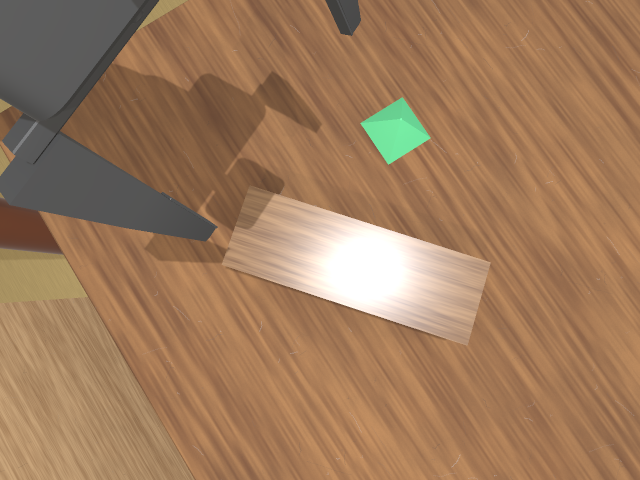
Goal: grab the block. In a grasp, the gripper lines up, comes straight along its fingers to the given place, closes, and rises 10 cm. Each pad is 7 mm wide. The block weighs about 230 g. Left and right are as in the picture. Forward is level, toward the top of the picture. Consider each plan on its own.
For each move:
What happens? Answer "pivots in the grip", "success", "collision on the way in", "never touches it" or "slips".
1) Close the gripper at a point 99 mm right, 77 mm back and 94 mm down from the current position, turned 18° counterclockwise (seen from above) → success
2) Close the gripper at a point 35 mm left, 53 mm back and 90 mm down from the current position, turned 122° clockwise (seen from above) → slips
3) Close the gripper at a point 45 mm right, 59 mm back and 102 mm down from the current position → success
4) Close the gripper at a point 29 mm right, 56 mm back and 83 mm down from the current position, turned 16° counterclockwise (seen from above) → never touches it
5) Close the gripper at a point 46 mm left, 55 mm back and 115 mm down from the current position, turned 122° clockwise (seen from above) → slips
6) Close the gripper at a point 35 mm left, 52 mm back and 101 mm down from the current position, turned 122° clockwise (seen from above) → slips
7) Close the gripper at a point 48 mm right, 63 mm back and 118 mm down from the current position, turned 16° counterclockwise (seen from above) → success
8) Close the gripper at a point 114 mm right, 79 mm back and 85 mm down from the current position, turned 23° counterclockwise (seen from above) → never touches it
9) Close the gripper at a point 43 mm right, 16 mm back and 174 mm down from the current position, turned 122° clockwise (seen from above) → collision on the way in
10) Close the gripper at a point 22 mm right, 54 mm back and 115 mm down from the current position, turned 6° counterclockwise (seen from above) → success
